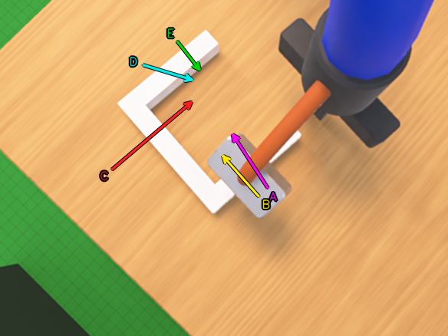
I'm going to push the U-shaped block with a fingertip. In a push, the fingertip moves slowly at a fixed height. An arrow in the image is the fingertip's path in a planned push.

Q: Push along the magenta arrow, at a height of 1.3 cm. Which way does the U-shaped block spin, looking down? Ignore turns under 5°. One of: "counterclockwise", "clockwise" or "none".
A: counterclockwise
